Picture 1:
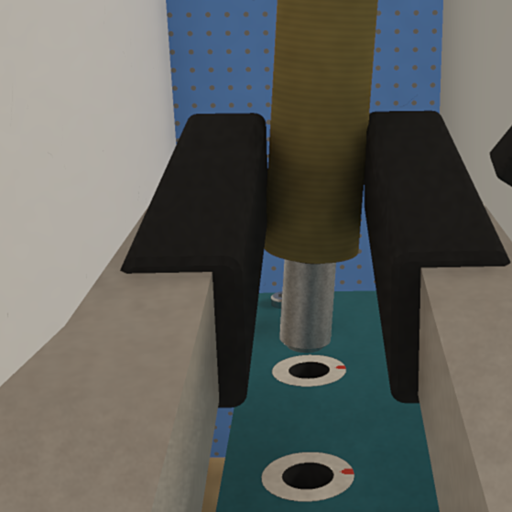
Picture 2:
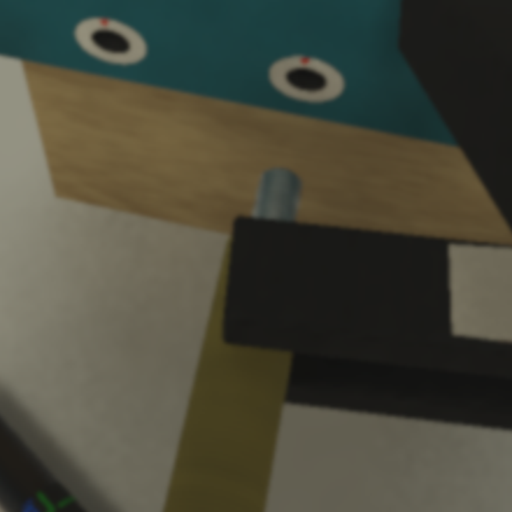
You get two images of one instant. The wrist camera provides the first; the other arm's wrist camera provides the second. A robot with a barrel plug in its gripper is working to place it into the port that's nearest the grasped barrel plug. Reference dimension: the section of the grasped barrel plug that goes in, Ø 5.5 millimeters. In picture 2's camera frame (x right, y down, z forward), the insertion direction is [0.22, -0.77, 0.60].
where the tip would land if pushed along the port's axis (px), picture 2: (302,79)
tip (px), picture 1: (304,345)
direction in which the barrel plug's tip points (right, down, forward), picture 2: [0.22, -0.72, 0.66]
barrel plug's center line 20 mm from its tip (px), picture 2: (252,321)
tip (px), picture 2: (282,176)
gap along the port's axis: 15 mm
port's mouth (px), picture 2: (306,79)
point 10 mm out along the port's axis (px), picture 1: (306,392)
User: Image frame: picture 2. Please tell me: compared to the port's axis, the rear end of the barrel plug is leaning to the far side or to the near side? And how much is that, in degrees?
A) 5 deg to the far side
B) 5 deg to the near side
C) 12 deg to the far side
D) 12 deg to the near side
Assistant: B
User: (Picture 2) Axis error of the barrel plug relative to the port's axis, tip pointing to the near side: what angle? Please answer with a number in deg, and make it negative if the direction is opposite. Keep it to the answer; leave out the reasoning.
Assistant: -5
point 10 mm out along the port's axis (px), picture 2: (293,141)
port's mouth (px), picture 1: (307,475)
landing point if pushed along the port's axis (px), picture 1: (307,473)
